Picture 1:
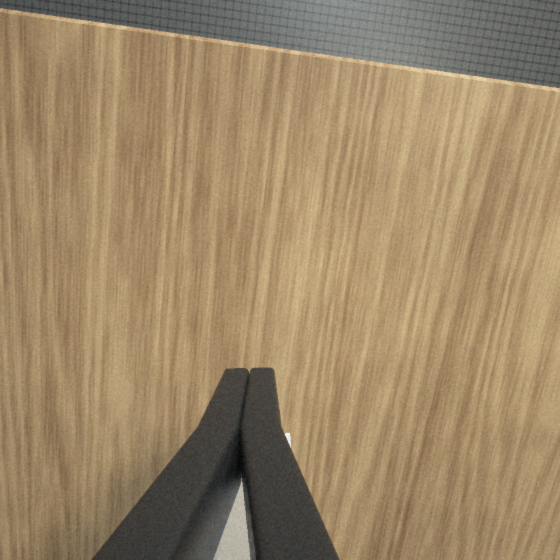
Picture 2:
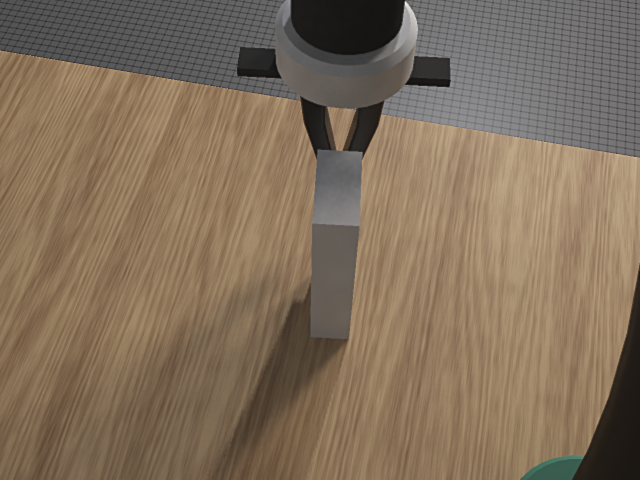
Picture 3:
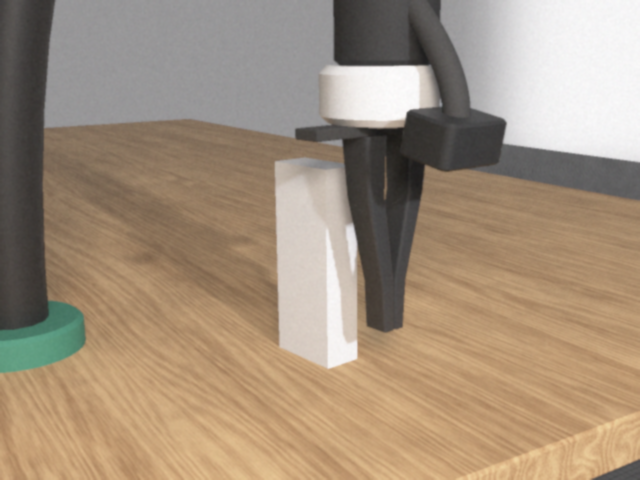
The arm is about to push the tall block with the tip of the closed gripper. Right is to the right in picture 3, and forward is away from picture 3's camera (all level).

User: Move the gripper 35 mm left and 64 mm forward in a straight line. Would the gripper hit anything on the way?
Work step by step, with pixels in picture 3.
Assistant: Path of the gripper's tip: [384, 326] to [324, 294]
Height above the table: 35 mm to 35 mm
After 28 mm, a finger hits the tall block at [335, 168].
Answer: Yes.
